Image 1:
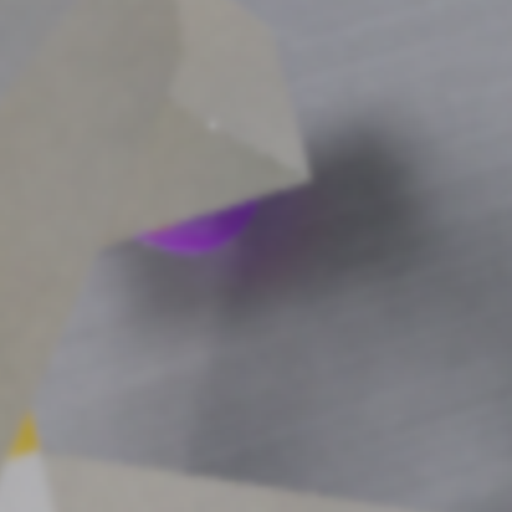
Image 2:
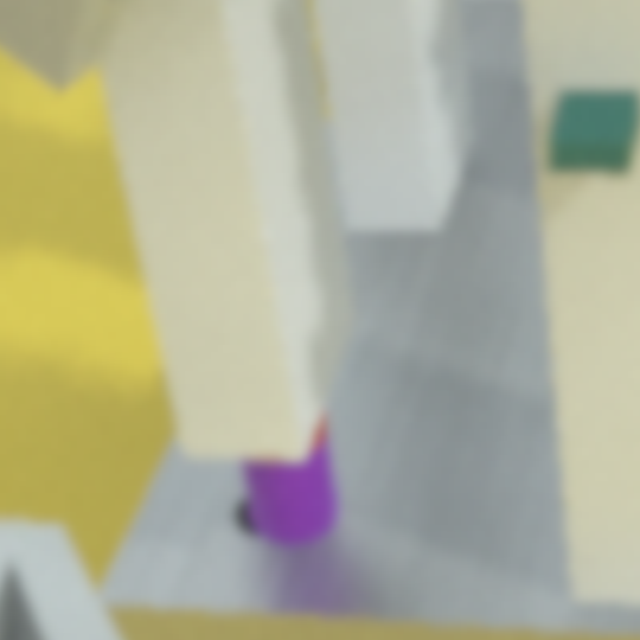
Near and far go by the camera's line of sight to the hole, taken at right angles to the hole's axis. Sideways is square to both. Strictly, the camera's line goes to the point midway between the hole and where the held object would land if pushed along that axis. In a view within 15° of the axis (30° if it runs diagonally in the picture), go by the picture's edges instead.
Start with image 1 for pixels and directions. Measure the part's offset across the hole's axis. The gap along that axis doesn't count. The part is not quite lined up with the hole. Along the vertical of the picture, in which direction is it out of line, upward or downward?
Downward
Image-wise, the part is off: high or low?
Low
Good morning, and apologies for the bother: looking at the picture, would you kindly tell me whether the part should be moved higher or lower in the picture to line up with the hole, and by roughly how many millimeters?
Higher, by 1.9 mm
